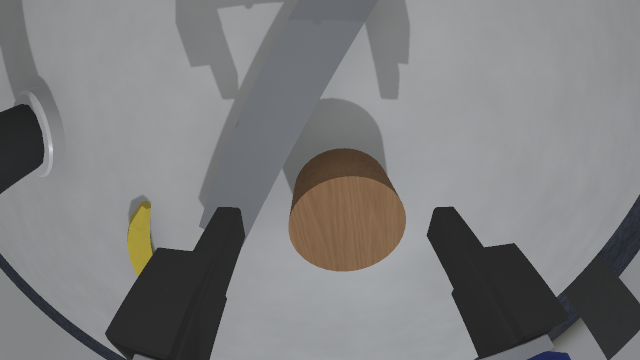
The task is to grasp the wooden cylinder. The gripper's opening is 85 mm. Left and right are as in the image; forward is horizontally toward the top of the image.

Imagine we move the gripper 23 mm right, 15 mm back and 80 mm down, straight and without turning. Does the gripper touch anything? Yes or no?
Yes

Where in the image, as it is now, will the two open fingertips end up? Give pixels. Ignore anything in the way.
(303, 176) and (414, 177)

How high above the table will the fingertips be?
-12 mm
